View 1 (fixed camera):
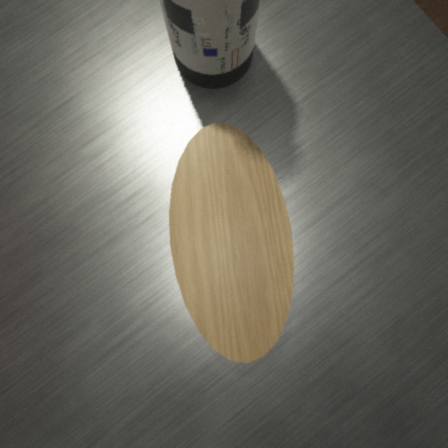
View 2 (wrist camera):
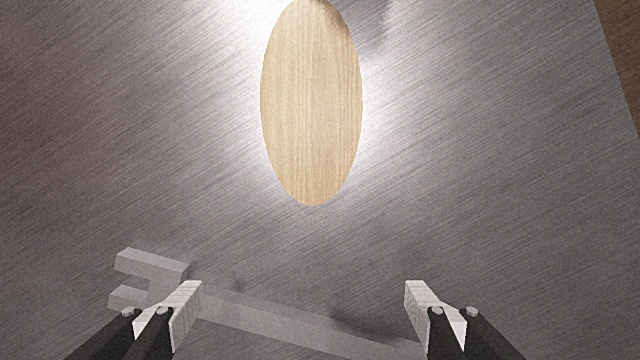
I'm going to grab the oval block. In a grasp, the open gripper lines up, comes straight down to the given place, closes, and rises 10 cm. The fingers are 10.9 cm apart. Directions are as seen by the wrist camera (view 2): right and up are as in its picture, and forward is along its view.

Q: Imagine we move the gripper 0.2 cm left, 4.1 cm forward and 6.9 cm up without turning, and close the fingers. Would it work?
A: Yes.

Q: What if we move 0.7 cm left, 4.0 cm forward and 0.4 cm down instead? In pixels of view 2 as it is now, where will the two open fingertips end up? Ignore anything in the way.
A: (218, 275) and (376, 275)

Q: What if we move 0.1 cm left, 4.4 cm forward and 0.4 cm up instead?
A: (228, 261) and (383, 261)
